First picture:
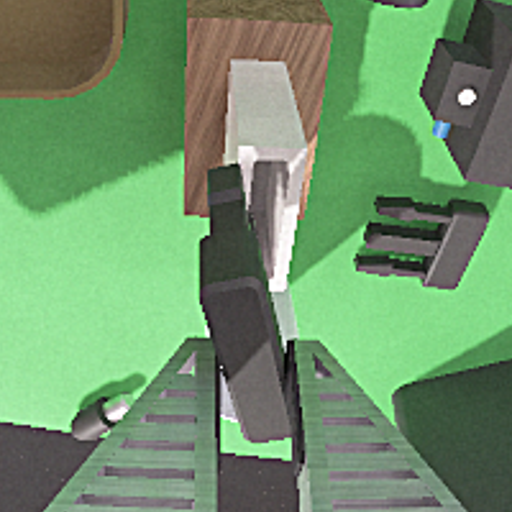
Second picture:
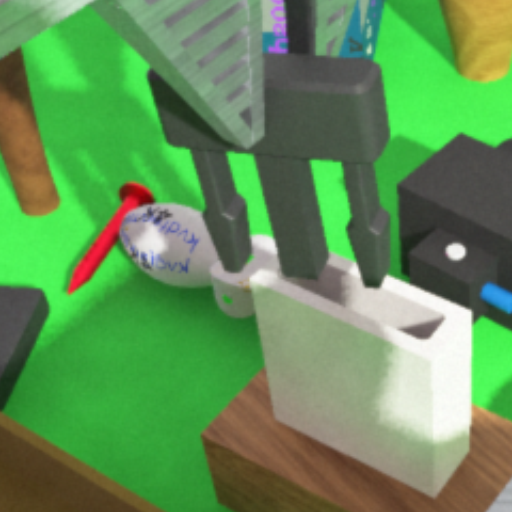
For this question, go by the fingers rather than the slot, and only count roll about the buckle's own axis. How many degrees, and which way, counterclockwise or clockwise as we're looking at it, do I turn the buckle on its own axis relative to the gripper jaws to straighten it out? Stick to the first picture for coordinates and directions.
17 degrees clockwise
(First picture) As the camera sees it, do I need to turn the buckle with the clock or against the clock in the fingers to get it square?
with
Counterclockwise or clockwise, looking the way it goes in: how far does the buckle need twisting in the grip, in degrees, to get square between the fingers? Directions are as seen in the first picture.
clockwise, 17 degrees
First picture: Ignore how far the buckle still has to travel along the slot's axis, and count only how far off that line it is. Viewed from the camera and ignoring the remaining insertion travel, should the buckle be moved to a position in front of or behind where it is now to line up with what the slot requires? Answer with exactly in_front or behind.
behind
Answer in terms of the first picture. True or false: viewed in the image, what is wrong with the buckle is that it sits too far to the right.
False
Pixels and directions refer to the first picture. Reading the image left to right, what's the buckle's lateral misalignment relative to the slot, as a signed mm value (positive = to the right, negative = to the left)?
-5 mm
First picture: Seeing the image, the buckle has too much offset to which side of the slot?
The left
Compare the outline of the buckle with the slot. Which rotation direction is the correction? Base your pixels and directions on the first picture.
Clockwise
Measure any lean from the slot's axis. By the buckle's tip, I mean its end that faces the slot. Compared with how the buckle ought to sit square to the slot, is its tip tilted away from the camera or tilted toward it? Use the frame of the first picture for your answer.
Away from the camera
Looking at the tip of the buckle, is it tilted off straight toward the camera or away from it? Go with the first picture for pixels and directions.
Away
